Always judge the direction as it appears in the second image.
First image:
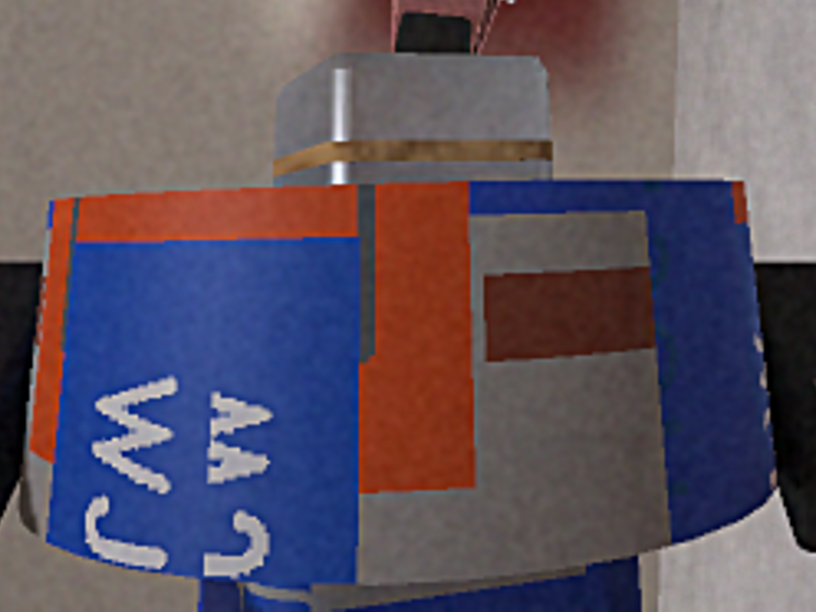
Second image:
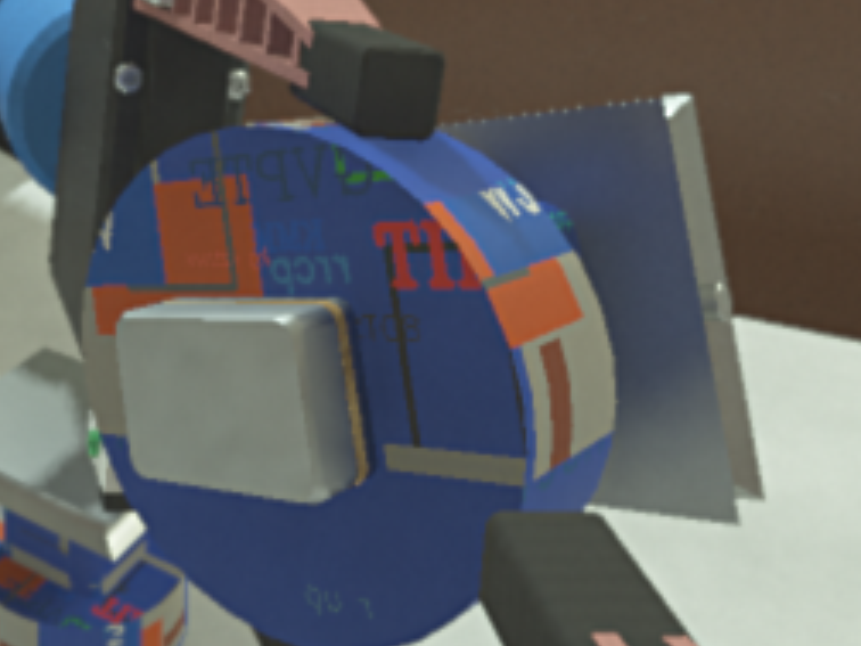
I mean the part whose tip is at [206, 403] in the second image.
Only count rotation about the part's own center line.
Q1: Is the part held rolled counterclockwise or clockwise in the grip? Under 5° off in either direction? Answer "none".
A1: counterclockwise
